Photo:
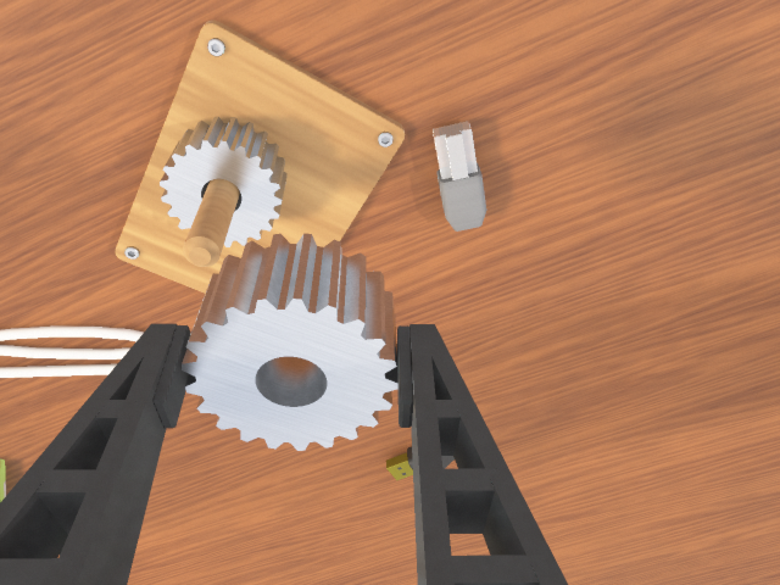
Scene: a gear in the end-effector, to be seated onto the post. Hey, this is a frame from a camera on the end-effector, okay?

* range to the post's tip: 16.4 cm
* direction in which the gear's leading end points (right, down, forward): [-0.02, -0.61, 0.79]
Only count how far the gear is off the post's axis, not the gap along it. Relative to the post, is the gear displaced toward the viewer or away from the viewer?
Toward the viewer
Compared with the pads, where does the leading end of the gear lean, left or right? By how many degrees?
0°
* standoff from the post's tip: 42 mm
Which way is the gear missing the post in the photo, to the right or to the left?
It's missing it to the right.
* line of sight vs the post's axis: 36°
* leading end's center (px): [301, 312]
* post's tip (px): [200, 256]
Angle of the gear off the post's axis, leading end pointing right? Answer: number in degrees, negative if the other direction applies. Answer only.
1
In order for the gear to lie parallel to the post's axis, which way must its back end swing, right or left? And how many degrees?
right, 1°
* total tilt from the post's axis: 2°
